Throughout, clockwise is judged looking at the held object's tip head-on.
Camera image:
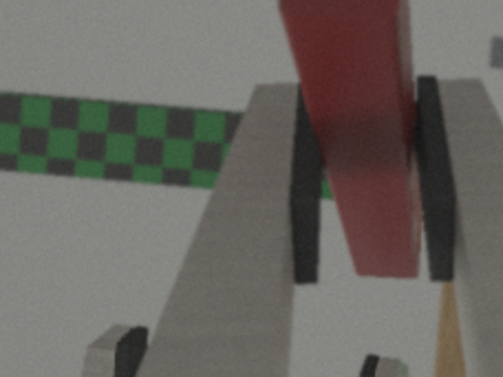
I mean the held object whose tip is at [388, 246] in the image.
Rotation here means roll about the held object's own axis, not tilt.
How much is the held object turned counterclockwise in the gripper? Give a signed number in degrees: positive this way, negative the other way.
6
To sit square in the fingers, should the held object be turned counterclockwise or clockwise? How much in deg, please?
6 deg clockwise
